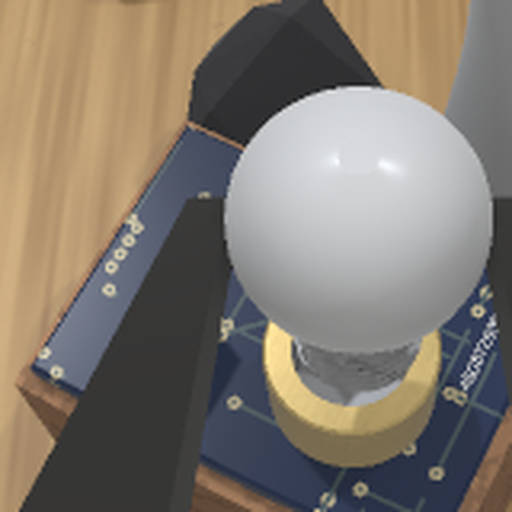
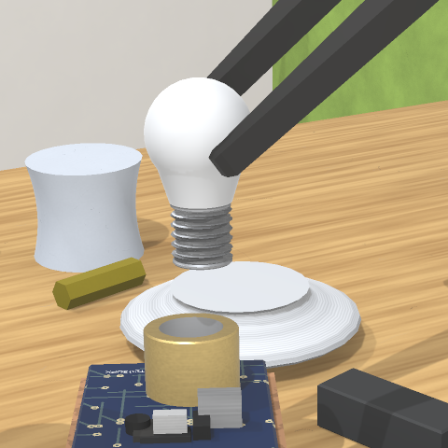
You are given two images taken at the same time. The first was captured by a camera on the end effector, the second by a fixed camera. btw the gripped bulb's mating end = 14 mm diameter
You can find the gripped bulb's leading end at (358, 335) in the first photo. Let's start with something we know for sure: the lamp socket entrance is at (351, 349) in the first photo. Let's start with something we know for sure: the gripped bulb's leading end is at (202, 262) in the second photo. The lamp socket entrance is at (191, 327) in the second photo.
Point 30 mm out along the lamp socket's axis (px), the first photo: (350, 245)
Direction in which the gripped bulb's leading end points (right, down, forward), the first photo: [0.00, 0.60, 0.80]
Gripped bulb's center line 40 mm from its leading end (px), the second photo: (197, 83)
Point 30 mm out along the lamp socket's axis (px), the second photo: (187, 197)
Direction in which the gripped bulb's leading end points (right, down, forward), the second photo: [0.02, 0.96, 0.29]
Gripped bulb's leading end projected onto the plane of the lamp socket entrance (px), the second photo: (204, 323)
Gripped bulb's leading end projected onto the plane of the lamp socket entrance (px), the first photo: (358, 378)

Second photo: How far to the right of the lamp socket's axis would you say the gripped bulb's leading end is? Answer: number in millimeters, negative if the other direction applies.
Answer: 3

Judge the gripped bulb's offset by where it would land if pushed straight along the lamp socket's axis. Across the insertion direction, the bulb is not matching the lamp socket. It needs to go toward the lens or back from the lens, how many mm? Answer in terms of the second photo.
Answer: Toward the lens, 2 mm.

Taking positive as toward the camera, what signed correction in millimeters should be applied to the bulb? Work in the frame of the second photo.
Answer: +2 mm
